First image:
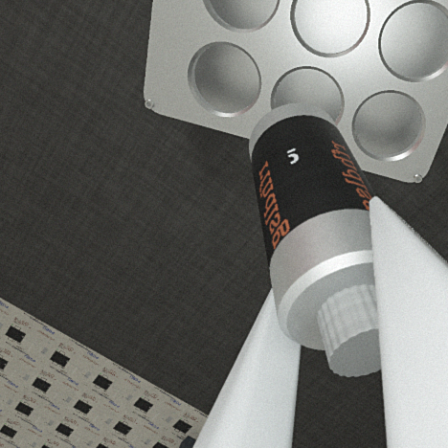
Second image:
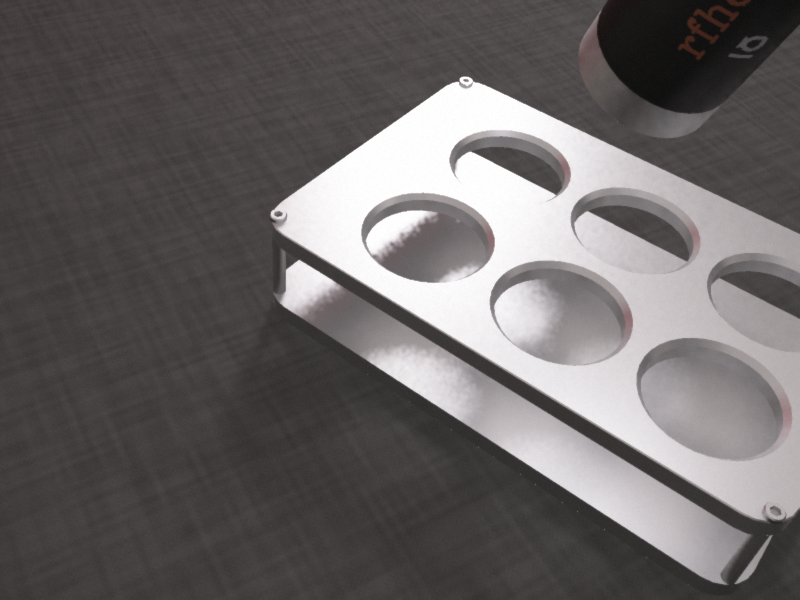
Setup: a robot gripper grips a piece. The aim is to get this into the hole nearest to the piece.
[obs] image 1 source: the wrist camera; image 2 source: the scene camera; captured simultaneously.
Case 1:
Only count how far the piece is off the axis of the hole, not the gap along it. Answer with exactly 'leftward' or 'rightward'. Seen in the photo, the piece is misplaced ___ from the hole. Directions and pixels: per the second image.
rightward
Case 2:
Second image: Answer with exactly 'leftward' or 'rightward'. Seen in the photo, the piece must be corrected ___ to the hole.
leftward
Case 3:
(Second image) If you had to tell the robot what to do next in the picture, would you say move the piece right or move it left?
I'd say move it left.
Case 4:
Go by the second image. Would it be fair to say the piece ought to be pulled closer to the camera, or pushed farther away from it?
pulled
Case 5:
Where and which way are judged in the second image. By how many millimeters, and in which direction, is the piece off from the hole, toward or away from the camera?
3.0 mm away from the camera
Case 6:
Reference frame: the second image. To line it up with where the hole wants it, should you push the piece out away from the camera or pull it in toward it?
Pull in
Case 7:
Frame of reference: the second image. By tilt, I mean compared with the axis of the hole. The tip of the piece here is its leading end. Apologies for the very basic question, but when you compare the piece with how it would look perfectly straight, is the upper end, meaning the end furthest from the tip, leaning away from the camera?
No
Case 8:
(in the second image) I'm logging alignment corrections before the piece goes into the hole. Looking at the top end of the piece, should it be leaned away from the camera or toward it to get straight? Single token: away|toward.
away
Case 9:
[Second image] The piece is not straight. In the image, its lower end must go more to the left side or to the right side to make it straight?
right
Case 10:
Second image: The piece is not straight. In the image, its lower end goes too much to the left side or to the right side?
left
